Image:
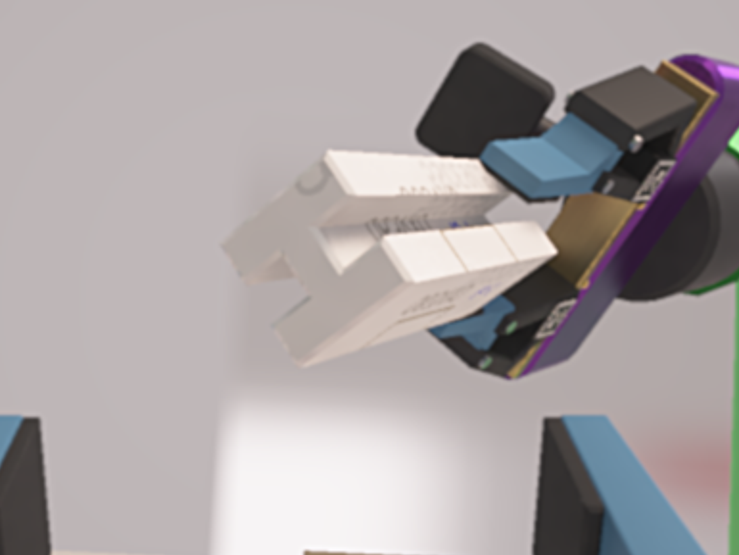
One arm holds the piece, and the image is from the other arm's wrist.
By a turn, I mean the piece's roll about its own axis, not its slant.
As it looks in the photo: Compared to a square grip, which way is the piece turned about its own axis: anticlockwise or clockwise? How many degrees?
clockwise, 19 degrees
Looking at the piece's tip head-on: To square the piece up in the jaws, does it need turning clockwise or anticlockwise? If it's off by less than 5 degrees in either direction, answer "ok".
anticlockwise
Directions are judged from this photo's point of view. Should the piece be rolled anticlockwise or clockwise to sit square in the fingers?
anticlockwise
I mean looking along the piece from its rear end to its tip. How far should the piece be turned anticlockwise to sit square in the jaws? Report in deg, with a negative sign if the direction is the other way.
-19
